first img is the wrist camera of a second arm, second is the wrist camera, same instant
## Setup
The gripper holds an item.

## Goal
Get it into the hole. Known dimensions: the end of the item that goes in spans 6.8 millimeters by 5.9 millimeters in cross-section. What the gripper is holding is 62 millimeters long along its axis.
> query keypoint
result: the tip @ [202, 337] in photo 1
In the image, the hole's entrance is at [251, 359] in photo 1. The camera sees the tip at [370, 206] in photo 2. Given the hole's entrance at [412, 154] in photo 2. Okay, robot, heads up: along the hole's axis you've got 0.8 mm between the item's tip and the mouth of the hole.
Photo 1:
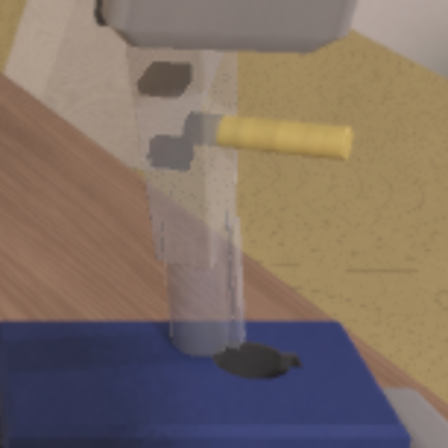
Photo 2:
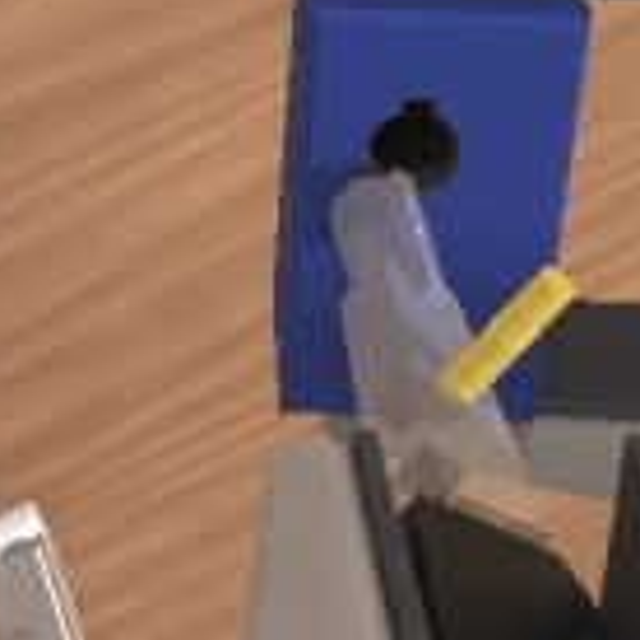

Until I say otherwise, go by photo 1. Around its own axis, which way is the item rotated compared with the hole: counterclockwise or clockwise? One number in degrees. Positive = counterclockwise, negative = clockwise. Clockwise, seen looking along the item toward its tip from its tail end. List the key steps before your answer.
Across its tip, its midline runs from [168, 331] to [237, 344]
Matched to the hole, that would run from [166, 343] to [239, 332]
So it's rolled about 32° clockwise
Answer: -32
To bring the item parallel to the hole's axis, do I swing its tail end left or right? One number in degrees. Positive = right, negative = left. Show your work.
Tip at [202, 337]
20 mm back along its center line: [190, 155]
If it were straight, that would be at [228, 138]
The difference has a component of 34.7 px left
At about 11.8 px/mm, that's 34.7 / 11.8 = 2.9 mm
Its tail end leans asin(2.9 / 20) = 8° that way, so its tip points right
Answer: 8
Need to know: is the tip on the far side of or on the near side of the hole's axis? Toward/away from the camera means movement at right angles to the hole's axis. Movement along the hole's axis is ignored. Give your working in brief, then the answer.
Photo 1: tip at [202, 337], hole at [251, 359]
Photo 2: tip at [370, 206], hole at [412, 154]
Let g be the gap along the axis, d the offset away from photo 1's camera, and s the offset to the right in photo 1
s ≈ -4.7 mm
In photo 1 it looks 1.4 mm out along the axis: 0.87 g + 0.48 d + 0.01 s = 1.4
In photo 2 it looks -3.7 mm across the axis (right is positive): -0.86 d + 0.52 s = -3.7
Solving: g = 0.9 mm, d = 1.5 mm
Answer: Far side
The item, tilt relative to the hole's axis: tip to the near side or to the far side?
Far side
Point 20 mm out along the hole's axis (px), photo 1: [281, 158]
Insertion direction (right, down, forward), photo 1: [0.00, 0.87, 0.49]
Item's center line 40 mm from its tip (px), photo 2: [485, 607]
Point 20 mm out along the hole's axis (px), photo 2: [436, 284]
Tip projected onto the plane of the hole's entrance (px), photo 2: [369, 201]
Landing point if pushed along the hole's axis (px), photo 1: [201, 345]
